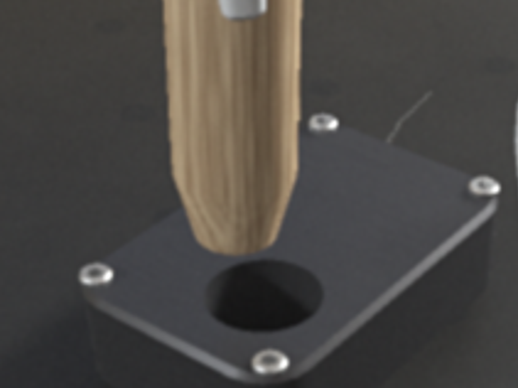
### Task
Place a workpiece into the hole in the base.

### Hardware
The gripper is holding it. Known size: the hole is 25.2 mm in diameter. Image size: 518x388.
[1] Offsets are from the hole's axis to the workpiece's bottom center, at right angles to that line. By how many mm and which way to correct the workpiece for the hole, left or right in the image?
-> 4.8 mm right

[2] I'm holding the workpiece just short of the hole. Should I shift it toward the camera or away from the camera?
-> I should shift it away from the camera.

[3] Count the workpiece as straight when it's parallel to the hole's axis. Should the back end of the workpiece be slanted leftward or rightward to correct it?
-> It should be slanted leftward.

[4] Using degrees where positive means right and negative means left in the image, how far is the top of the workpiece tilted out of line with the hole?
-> 3°

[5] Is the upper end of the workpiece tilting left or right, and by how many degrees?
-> Right, 3 degrees
